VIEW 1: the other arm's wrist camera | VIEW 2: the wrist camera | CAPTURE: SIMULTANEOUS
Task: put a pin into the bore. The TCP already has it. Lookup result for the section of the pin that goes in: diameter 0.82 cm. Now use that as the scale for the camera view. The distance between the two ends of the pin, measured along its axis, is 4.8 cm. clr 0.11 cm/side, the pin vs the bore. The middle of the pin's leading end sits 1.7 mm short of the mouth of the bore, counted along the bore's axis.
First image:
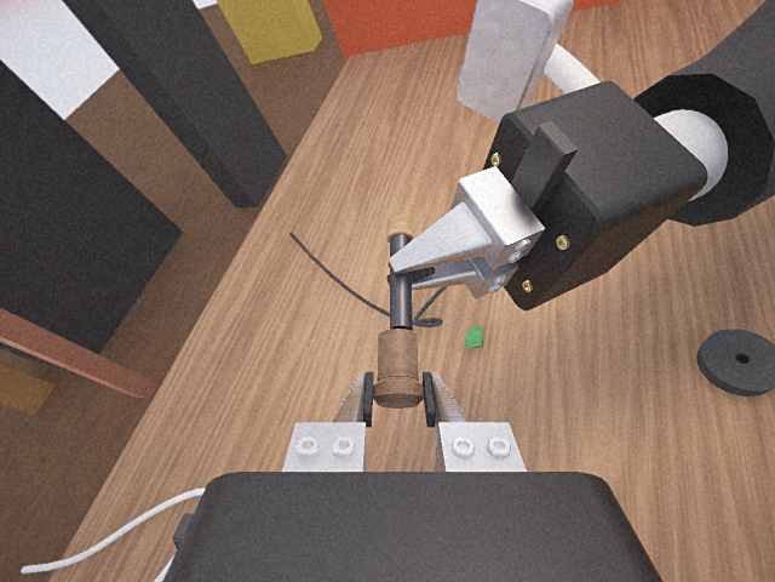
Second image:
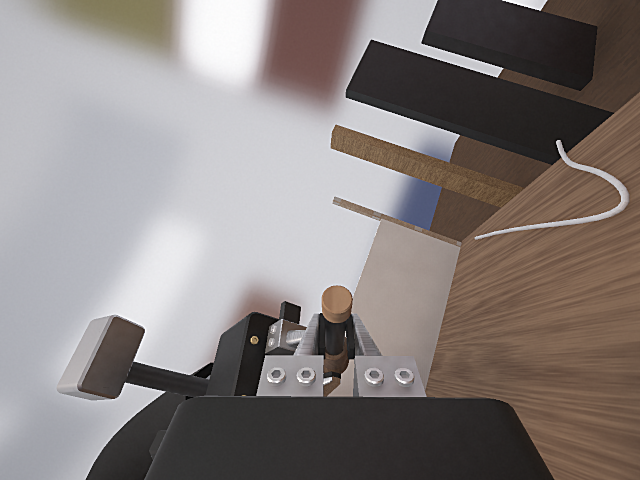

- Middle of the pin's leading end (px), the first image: (401, 331)
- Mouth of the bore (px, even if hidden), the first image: (397, 335)
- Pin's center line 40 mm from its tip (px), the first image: (400, 237)
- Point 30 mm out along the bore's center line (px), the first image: (396, 262)
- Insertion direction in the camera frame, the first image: [0.00, 0.90, -0.44]
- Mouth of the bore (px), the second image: (333, 344)
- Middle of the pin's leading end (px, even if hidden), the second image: (334, 346)
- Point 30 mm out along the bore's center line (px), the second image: (334, 317)
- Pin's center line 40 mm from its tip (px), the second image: (336, 308)
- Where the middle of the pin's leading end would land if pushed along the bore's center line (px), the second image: (334, 347)
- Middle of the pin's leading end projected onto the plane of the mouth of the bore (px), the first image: (401, 335)

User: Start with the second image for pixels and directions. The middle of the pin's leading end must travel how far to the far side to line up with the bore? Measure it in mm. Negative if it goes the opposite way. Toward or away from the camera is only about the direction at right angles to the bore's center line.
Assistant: +1.3

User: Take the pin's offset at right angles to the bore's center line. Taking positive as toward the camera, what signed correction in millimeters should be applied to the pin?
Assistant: -1.3 mm

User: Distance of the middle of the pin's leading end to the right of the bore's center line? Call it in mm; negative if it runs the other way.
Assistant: +0.5

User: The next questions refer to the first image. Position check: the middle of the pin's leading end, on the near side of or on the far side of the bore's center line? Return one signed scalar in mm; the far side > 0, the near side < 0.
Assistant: +0.6
